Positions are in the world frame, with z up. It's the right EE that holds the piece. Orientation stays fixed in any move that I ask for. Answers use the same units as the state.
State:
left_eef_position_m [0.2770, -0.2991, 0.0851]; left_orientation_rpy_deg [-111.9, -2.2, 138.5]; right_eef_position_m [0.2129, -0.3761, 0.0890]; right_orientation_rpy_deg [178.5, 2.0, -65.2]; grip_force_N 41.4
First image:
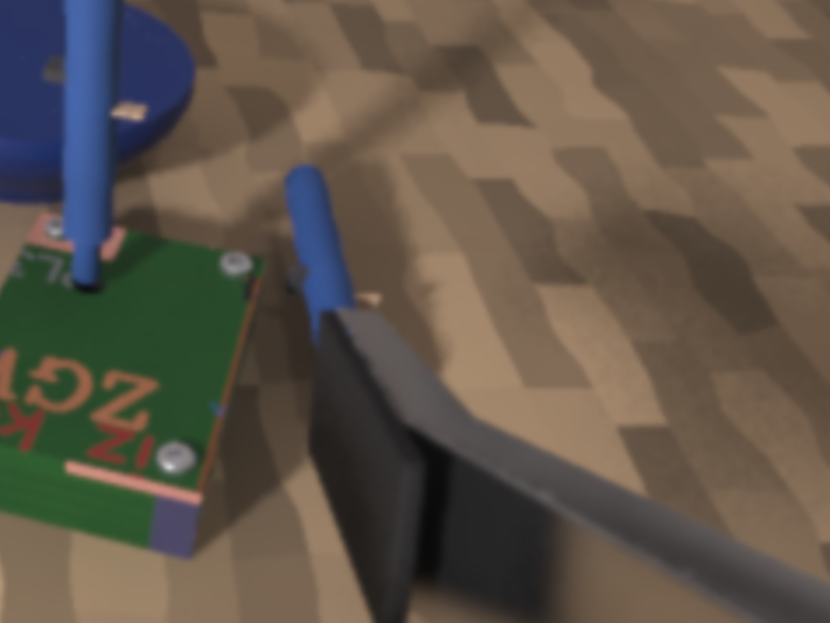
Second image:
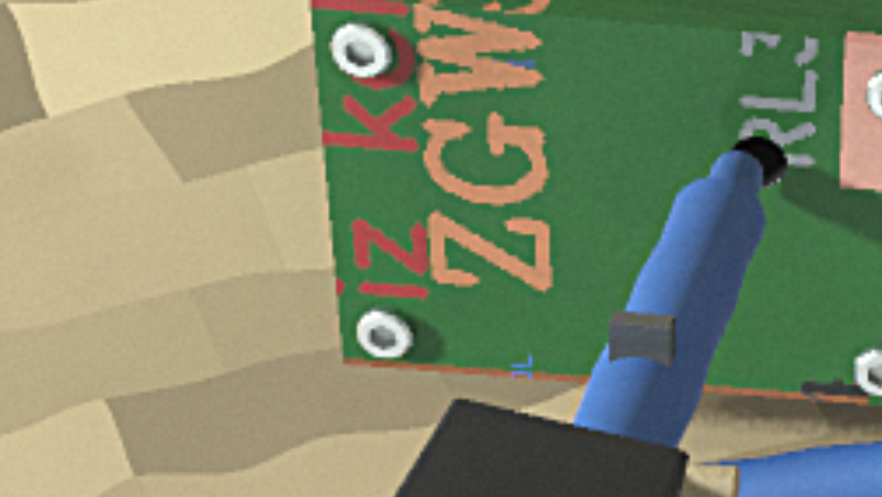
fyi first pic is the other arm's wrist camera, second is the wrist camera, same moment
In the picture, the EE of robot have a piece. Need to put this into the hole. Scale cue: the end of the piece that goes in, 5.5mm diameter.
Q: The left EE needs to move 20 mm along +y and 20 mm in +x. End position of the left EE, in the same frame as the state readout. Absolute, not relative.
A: [0.2970, -0.2791, 0.0851]
